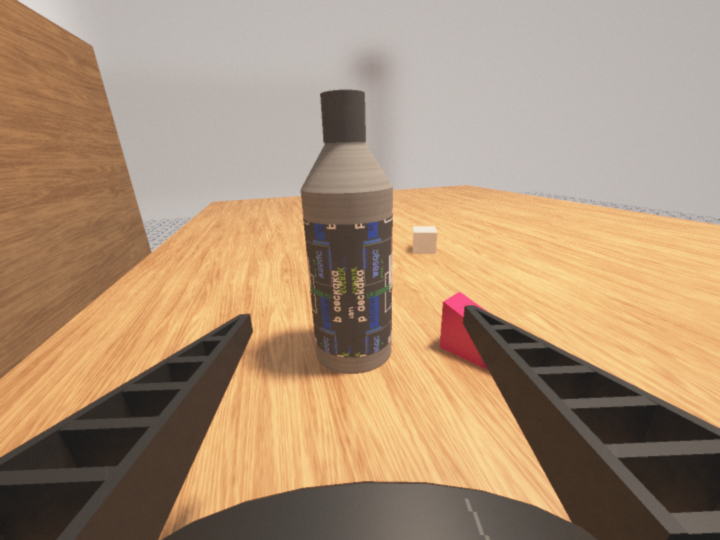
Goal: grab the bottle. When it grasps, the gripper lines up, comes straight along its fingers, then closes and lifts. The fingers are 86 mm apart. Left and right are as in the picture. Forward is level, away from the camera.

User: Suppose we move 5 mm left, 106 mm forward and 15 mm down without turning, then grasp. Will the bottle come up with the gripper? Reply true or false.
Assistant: true

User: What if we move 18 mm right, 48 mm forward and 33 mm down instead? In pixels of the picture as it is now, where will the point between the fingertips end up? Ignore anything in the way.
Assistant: (391, 324)

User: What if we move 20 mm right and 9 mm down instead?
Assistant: (407, 336)
